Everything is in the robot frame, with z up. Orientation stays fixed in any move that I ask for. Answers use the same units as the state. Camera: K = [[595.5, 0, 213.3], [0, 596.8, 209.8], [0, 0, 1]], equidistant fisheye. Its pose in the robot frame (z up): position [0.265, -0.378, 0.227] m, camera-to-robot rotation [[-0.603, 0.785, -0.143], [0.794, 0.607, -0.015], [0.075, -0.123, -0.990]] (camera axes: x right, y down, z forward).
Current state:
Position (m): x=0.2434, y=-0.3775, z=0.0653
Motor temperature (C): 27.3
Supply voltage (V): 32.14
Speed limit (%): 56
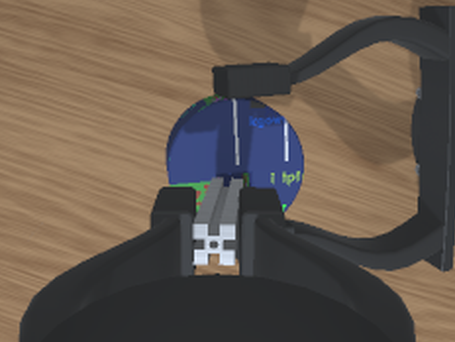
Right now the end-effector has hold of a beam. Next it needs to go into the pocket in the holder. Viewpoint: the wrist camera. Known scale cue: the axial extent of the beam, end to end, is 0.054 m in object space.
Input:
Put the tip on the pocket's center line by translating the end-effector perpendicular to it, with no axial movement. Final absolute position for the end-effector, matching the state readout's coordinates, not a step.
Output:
x=0.2420, y=-0.3738, z=0.0646
